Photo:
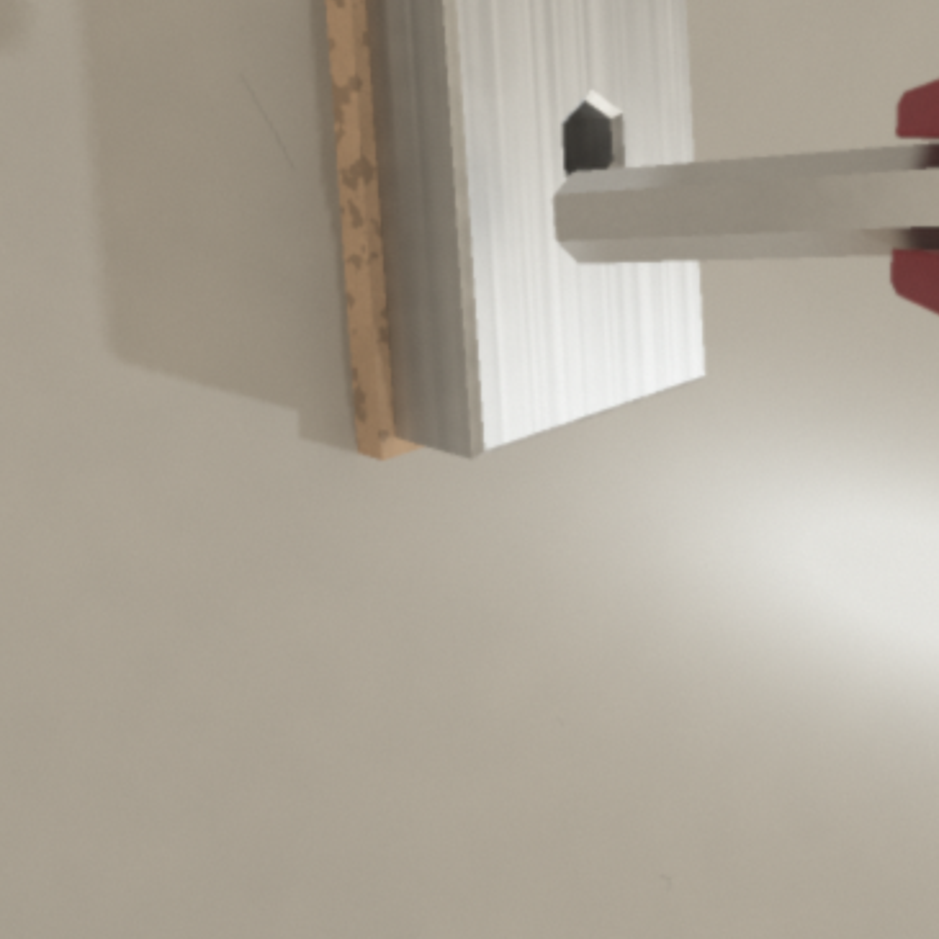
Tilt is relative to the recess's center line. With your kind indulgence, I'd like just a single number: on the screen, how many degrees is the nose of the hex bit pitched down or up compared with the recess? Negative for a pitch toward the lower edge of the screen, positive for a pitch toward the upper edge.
-6°

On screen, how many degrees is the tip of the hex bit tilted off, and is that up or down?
6°, down

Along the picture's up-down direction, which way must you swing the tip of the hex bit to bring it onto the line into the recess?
Upward

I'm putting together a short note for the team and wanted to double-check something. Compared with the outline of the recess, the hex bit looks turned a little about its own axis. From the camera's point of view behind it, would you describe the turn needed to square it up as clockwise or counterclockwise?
Counterclockwise

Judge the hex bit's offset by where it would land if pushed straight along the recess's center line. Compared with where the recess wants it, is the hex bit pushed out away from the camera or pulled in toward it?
Pulled in

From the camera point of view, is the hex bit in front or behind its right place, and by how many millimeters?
In front, 13.3 mm

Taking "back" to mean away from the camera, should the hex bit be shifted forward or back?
back

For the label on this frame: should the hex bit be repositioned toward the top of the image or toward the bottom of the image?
Top

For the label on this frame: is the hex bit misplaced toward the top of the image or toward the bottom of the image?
Bottom

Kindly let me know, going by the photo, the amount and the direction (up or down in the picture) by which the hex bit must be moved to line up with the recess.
Up, 8.1 mm

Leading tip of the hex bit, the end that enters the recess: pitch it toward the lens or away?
Away
